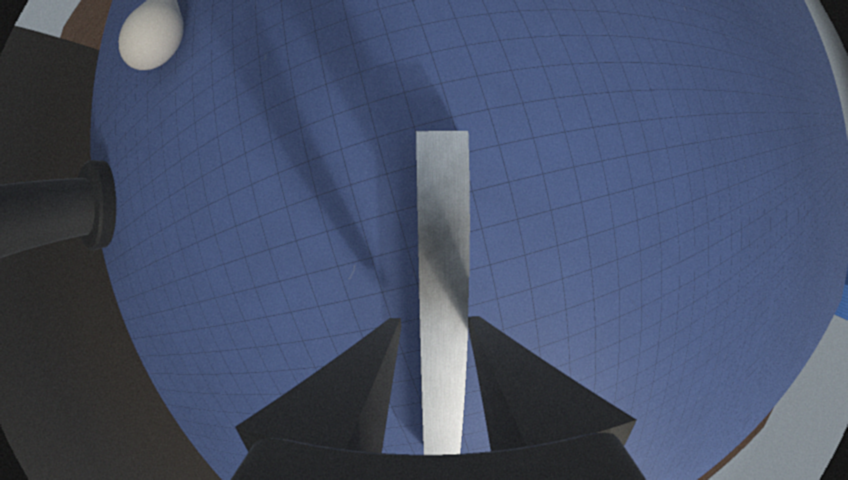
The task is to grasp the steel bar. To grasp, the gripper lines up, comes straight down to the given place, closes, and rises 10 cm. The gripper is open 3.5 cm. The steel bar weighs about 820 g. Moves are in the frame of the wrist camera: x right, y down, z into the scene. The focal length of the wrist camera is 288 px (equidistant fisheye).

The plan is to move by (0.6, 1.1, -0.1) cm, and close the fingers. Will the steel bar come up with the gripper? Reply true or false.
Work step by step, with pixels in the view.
Open fingertips: (412, 343) and (478, 341)
Their height above the table: 1.6 cm
Way in: clear.
The fingers overlap it by 0.5 cm from their tips.
Width at the pads: 2.3 cm
Once gripped, the pads press on it head-on.
Weight: about 820 g
Center of mass: (443, 338), 0.1 cm horizontally from the middle of where it's gripped
The pads can hold that.
Answer: true
